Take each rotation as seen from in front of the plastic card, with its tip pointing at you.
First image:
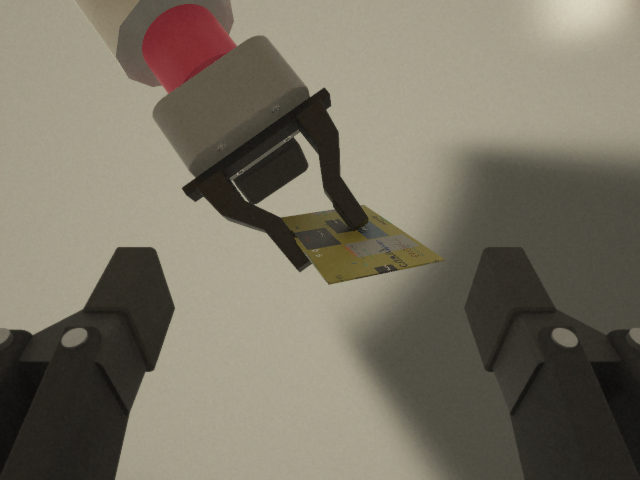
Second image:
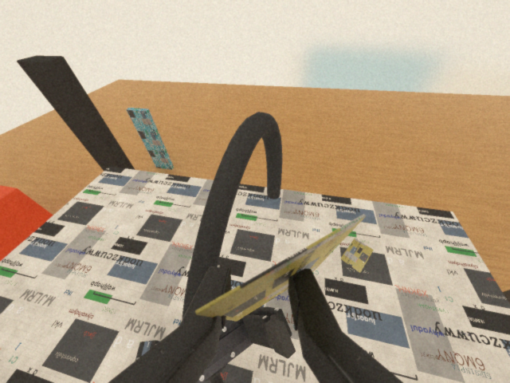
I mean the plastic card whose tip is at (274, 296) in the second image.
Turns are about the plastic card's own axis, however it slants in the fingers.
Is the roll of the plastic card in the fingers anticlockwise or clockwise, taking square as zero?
clockwise
